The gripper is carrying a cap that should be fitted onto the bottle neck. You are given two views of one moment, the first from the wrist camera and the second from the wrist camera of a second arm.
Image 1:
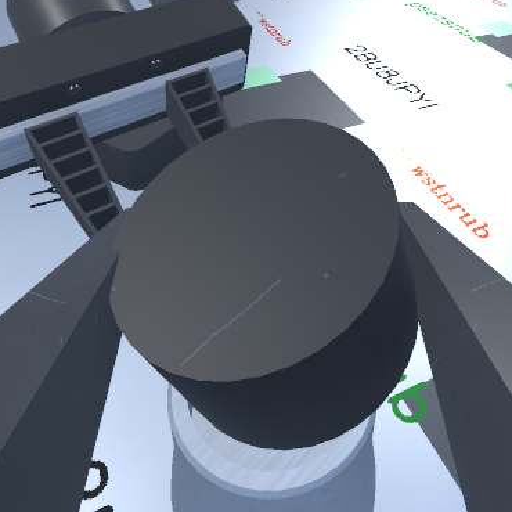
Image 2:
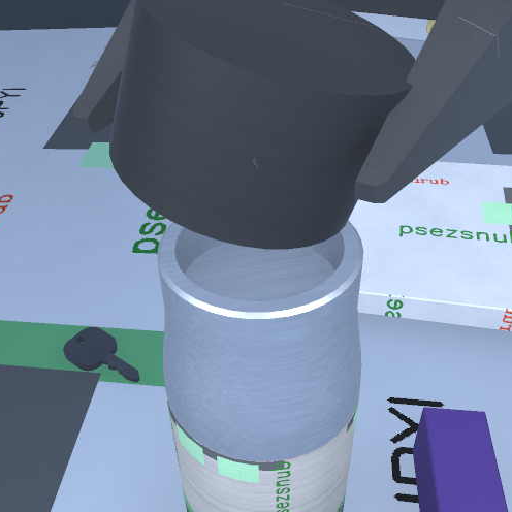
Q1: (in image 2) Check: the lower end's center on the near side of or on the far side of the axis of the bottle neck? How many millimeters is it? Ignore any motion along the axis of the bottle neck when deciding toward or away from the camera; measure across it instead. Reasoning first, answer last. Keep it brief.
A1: Image 2: lower end at (232, 169), bottle neck at (258, 244)
Image 1: lower end at (294, 308), bottle neck at (273, 377)
Let g be the gap along the axis, d the offset away from image 2's camera, and s the offset to the right in image 2
s ≈ -5.1 mm
In image 2 it looks 15.6 mm out along the axis: 0.79 g + 0.61 d + 0.01 s = 15.6
In image 1 it looks 12.6 mm out along the axis: 0.53 g - 0.74 d - 0.42 s = 12.6
Solving: g = 19.8 mm, d = 0.0 mm
So: 0.0 mm

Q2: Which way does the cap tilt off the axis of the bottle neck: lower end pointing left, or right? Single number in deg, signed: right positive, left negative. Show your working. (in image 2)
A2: Lower end at (232, 169)
30 mm back along its center line: (279, 27)
If it were straight, that would be at (225, 22)
The difference has a component of 54.4 px right
At about 5.69 px/mm, that's 54.4 / 5.69 = 9.6 mm
Its top leans asin(9.6 / 30) = 19° that way, so its lower end points left
So: -19
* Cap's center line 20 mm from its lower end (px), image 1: (267, 256)
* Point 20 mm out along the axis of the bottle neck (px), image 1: (273, 318)
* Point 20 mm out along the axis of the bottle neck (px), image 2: (256, 167)
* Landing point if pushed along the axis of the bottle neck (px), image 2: (236, 244)
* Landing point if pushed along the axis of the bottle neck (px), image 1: (293, 366)

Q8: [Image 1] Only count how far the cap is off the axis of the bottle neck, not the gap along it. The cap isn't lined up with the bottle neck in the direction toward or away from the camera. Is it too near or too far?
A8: Too far

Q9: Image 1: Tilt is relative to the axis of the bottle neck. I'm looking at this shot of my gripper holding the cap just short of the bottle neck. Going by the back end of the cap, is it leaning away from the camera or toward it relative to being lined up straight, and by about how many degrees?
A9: Toward the camera, 10°

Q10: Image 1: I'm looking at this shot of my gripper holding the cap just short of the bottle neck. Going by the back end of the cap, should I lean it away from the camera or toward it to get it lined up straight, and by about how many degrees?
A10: Away from the camera, 10°
